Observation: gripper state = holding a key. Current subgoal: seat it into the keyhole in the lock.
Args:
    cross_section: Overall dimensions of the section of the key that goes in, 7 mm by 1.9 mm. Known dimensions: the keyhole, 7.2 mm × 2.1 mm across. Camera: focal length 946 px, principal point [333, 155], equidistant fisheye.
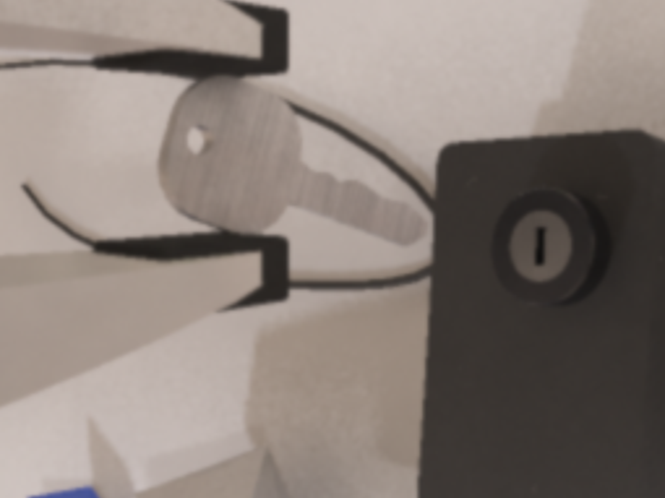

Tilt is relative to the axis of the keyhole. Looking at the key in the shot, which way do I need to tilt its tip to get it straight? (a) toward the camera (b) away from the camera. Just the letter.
b

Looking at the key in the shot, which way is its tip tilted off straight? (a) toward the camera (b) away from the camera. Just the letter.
a

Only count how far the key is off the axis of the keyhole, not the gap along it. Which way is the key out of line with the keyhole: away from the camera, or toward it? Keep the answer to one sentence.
It is out of line away from the camera.

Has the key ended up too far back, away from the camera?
Yes

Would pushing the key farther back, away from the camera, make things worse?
Yes

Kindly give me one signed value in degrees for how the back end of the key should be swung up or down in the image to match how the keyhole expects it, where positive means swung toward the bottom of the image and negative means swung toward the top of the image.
+10°

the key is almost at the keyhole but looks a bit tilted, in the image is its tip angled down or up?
its tip is angled down.

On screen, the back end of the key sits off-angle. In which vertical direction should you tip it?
Down
